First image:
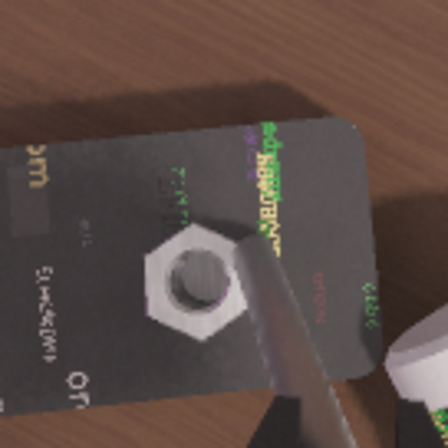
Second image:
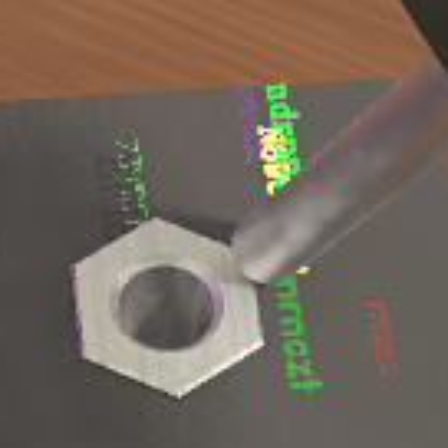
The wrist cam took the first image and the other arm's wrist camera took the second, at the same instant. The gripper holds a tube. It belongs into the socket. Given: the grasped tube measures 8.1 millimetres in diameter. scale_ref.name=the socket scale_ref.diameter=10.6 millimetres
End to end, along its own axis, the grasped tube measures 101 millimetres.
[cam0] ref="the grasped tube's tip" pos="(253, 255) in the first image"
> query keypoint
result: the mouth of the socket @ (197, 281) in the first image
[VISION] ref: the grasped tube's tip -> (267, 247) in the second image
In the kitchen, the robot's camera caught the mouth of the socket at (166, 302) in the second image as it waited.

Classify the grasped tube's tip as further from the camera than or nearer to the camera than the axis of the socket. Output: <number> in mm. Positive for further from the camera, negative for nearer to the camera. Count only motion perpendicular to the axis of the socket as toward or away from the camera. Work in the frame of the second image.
+6.5
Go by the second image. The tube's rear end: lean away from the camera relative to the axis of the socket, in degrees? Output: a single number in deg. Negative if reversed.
-16
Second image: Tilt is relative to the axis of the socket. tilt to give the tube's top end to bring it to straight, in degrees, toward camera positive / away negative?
-16°
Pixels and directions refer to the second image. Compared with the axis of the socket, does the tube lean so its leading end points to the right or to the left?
left
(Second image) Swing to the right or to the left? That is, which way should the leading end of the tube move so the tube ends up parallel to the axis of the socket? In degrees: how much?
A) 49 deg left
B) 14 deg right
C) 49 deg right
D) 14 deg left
B
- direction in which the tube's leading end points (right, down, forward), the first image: [-0.27, -0.22, 0.94]
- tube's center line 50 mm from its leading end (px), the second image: (434, 110)
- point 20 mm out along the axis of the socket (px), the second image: (176, 200)
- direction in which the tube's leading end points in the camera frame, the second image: [-0.22, 0.35, 0.91]
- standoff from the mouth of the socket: 3.4 mm
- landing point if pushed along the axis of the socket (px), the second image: (265, 264)
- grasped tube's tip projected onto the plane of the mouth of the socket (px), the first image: (255, 254)
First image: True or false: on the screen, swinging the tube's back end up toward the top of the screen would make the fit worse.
False
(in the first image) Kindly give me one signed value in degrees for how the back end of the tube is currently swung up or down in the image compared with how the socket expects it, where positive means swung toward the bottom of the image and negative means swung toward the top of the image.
+17°
